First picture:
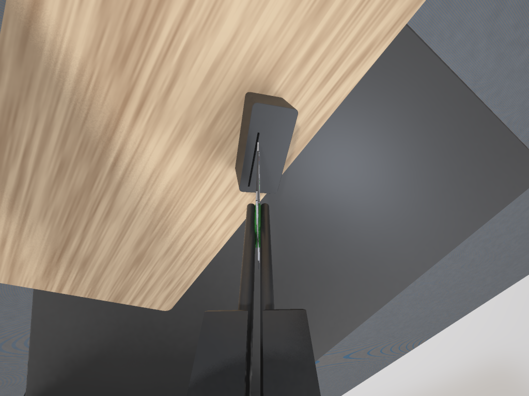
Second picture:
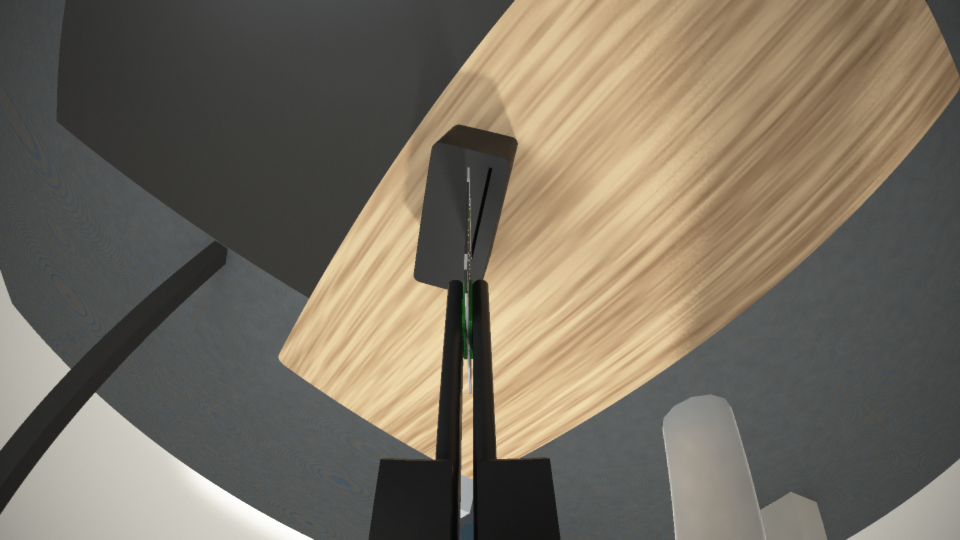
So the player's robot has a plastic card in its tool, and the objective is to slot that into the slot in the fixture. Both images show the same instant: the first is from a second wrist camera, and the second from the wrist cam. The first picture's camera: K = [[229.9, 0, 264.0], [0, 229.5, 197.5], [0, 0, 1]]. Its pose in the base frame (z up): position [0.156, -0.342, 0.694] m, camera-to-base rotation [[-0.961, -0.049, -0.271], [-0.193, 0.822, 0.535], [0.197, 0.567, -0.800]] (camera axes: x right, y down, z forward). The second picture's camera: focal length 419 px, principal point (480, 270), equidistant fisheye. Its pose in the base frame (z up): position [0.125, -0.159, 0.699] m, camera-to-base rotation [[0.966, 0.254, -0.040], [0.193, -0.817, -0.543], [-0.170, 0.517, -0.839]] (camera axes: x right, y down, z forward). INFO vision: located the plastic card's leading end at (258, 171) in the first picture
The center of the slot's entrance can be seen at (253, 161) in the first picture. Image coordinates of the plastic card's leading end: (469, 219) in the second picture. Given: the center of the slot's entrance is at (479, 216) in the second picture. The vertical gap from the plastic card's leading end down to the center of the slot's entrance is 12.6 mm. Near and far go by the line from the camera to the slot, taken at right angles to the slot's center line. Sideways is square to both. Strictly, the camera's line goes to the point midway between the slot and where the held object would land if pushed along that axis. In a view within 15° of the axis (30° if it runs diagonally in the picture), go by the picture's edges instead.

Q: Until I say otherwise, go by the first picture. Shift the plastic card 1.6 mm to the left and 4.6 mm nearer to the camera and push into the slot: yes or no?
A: No. Swing the plastic card's back end 10° to the right and 5° further from the camera, pivoting on its tip. Roll it 12° clockwise, as seen from its back end. Then make that move, and slide it straight in.
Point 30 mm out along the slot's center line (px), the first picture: (259, 177)
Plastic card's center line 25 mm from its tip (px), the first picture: (258, 185)
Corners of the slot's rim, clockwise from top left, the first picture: (257, 132), (259, 133), (249, 186), (247, 186)
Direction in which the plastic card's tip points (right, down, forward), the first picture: [-0.01, -0.55, 0.83]
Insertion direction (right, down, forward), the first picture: [-0.20, -0.57, 0.80]
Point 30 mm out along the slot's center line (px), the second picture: (468, 243)
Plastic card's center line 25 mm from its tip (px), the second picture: (469, 244)
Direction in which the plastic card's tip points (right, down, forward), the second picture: [-0.01, -0.55, 0.83]
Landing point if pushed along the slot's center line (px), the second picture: (474, 209)
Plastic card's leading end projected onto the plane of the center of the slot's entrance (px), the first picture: (256, 165)
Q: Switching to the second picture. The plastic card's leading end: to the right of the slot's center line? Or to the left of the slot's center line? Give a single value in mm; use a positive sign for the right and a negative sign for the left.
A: -4.1
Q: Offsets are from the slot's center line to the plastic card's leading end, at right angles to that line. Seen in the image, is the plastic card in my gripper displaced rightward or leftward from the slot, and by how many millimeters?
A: Leftward, 4.1 mm
